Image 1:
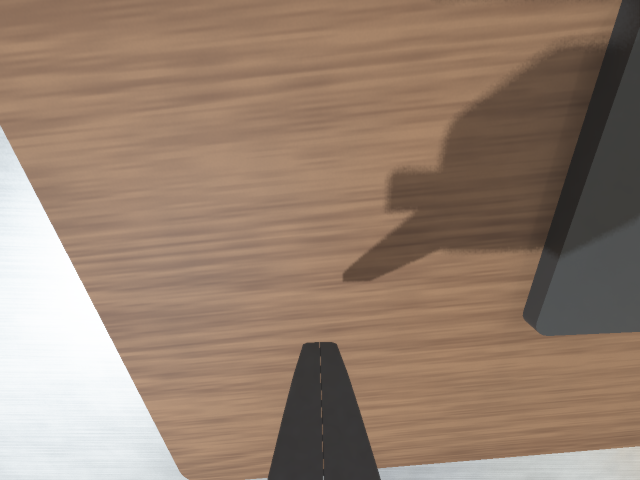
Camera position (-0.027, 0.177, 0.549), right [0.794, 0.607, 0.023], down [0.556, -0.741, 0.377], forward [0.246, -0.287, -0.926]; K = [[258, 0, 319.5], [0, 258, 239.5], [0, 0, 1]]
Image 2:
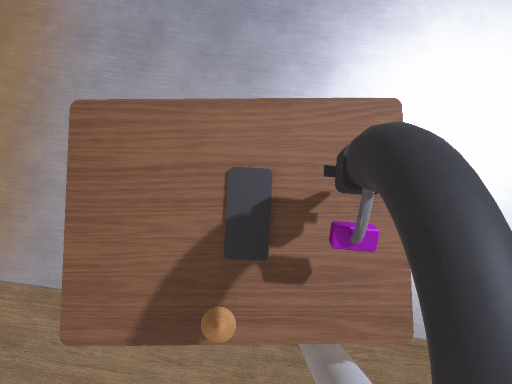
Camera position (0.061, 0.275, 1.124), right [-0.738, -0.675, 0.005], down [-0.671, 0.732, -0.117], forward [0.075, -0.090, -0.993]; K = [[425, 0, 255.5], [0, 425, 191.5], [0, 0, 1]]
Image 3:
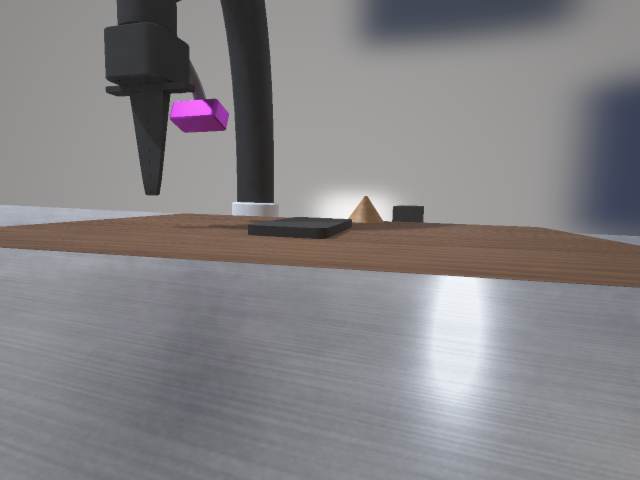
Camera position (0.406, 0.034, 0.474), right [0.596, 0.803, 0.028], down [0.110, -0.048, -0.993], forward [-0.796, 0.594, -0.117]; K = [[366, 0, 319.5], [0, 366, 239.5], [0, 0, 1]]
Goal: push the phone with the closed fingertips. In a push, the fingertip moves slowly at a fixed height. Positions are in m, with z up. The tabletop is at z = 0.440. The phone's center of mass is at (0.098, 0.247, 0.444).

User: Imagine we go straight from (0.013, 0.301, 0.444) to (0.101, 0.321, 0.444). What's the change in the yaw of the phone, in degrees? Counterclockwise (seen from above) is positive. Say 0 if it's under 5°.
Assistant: -19
